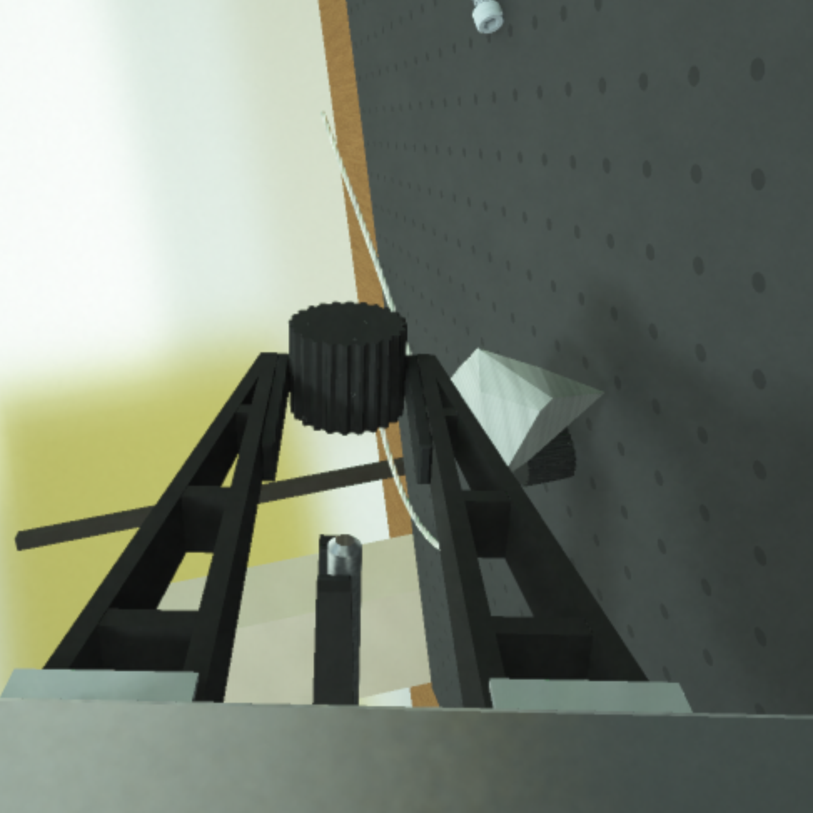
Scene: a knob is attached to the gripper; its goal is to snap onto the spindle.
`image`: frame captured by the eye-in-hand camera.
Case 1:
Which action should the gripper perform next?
It's lined up and straight, so guide it straight on.
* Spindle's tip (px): (345, 540)
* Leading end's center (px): (346, 406)
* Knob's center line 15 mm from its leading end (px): (347, 331)
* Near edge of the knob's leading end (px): (346, 433)
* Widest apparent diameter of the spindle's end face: 20 px
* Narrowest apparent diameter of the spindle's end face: 12 px
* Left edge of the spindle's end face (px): (335, 539)
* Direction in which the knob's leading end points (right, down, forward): [0.00, 0.93, 0.38]
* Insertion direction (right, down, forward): [0.00, 0.93, 0.38]
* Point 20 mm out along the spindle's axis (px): (346, 452)
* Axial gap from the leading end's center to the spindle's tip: 29.6 mm
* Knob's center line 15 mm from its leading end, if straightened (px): (347, 331)
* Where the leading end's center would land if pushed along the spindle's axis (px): (345, 540)
